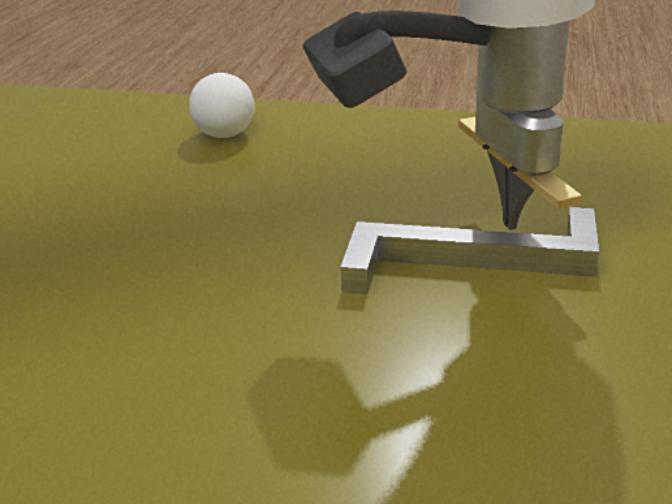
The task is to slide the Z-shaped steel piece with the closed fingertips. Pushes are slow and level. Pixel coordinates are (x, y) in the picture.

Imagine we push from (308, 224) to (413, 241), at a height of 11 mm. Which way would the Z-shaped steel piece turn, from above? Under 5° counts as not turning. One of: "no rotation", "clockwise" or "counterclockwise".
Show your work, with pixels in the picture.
In the picture, it goes mostly right.
The center of mass is at (473, 248).
The push's line passes through the center of mass.
Pushing right, through the center of mass, slides it with almost no turn.
Answer: no rotation
